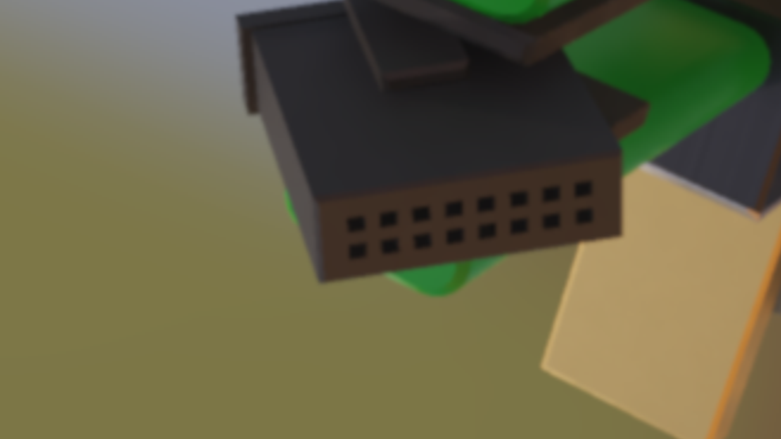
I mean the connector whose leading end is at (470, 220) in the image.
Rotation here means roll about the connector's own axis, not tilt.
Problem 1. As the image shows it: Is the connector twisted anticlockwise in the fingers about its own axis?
Yes
